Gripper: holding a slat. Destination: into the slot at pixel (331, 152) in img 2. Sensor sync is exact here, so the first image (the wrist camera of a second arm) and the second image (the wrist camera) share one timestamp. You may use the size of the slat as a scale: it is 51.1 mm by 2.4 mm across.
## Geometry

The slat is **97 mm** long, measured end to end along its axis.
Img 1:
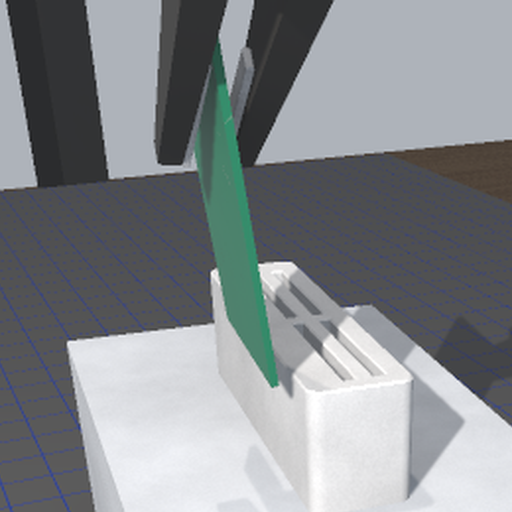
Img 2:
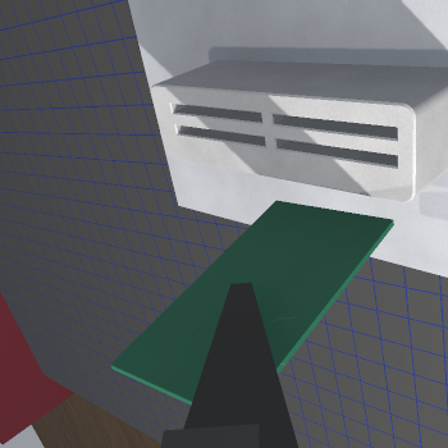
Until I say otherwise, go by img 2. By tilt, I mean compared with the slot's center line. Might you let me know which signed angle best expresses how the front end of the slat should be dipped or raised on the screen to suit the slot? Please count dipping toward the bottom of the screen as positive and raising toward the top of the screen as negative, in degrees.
+9°
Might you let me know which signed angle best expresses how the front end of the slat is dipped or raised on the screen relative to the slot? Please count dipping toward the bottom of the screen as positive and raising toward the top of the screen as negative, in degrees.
-9°
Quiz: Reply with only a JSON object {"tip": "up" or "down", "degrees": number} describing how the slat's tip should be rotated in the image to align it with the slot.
{"tip": "down", "degrees": 9}
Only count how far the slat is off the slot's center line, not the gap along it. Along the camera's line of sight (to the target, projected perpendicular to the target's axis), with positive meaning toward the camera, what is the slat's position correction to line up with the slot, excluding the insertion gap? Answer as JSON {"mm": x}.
{"mm": 13.4}
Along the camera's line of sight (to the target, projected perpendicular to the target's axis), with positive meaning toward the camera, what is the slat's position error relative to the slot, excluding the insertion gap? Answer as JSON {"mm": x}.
{"mm": -13.4}
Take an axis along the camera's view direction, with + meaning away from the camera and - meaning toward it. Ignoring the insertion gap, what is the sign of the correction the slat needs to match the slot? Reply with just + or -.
-
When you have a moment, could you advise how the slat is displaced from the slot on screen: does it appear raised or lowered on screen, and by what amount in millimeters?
Lowered, 18.3 mm
